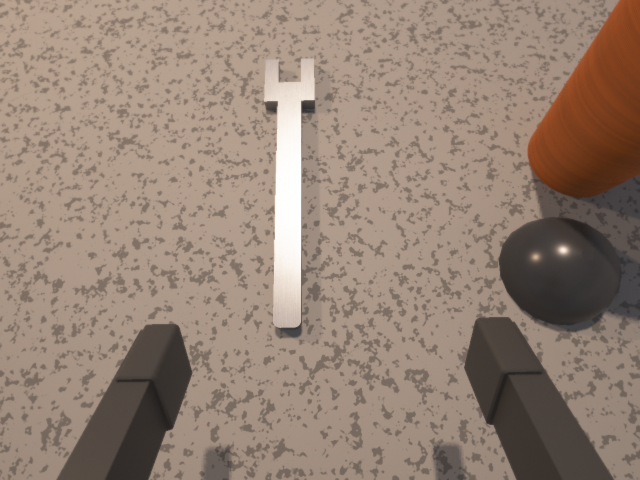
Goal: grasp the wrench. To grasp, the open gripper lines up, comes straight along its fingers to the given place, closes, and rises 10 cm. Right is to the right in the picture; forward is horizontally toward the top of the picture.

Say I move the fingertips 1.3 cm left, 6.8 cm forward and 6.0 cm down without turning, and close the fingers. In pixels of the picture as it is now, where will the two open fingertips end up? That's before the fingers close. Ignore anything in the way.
[217, 217] and [384, 213]

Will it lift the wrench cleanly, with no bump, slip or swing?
Yes
